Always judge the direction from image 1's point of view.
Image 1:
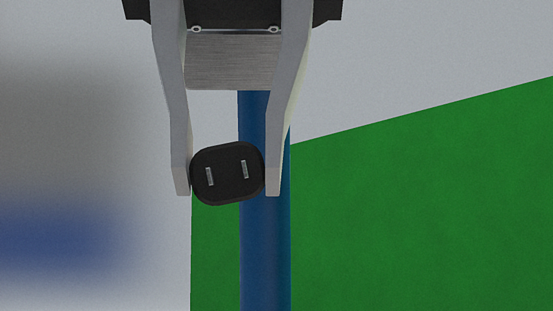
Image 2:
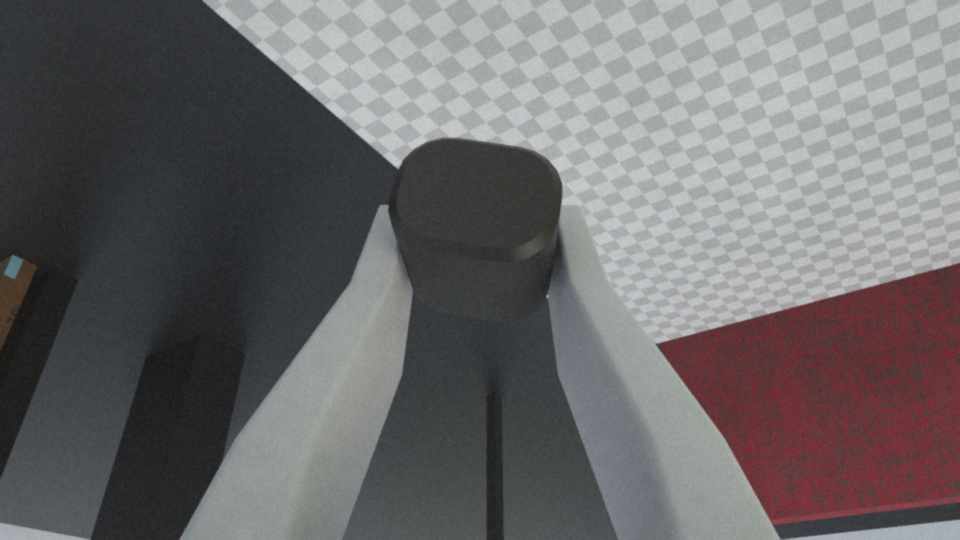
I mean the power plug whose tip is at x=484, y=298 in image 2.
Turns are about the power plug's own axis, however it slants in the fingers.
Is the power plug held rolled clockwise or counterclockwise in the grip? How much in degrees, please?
12° counterclockwise
